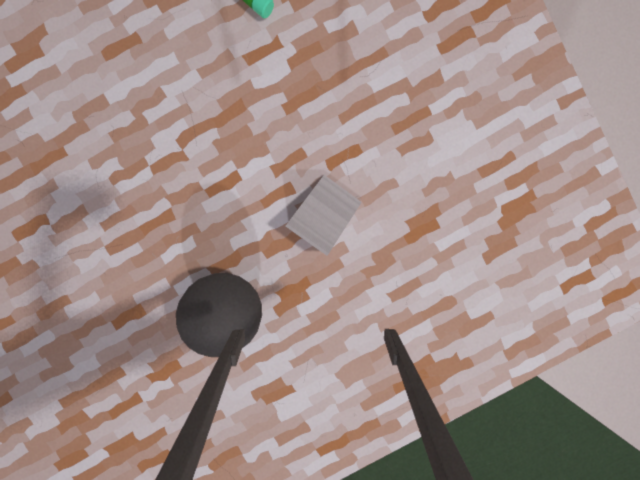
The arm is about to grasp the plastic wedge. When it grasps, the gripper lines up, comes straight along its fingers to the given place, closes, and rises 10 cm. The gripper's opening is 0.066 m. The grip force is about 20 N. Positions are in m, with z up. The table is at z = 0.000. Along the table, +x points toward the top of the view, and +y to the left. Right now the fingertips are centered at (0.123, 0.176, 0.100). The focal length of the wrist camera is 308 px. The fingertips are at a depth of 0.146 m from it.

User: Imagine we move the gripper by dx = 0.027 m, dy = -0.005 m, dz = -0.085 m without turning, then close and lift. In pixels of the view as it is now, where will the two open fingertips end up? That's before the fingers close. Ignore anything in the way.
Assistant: (276, 253) and (365, 253)

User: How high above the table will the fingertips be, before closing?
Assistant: 0.015 m

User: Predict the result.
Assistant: It slips out as the fingers close.
